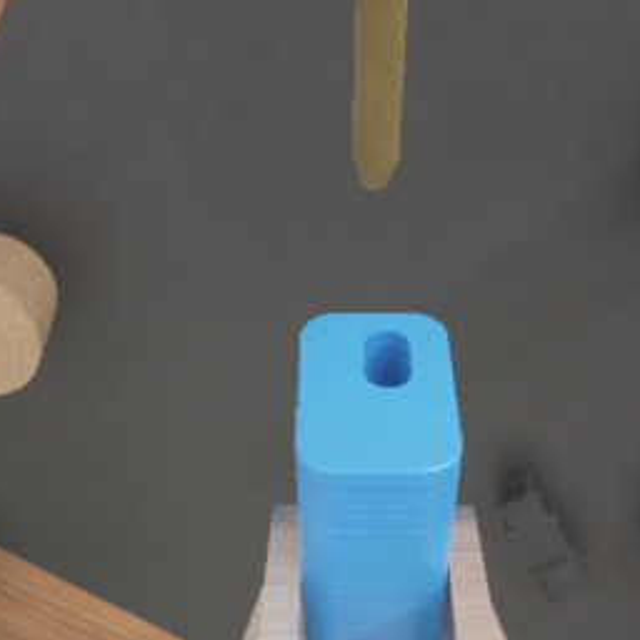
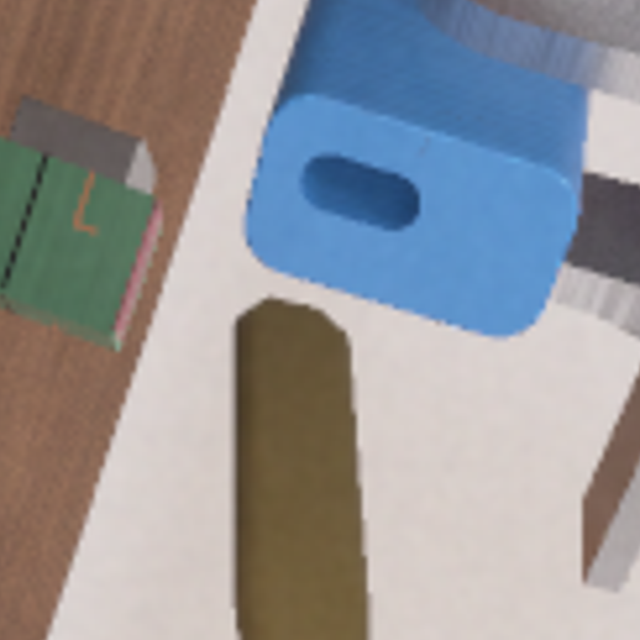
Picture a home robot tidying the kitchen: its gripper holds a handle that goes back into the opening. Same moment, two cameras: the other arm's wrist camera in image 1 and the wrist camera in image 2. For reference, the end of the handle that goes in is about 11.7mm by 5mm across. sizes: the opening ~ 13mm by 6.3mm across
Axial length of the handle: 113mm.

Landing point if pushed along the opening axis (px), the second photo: [322, 200]
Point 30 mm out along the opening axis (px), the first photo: [396, 120]
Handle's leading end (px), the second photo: [290, 315]
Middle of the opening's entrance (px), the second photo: [360, 192]
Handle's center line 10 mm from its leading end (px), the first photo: [377, 85]
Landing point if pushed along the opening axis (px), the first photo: [371, 343]
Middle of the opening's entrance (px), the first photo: [387, 358]
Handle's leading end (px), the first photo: [374, 171]
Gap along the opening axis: 23 mm
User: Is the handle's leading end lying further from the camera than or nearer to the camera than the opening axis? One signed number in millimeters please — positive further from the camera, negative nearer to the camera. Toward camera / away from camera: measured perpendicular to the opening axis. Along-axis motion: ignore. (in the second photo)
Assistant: +2
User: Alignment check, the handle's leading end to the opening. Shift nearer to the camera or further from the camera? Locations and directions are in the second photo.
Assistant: Nearer
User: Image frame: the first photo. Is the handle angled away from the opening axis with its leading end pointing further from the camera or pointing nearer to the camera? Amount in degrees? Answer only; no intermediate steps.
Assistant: 10 degrees further
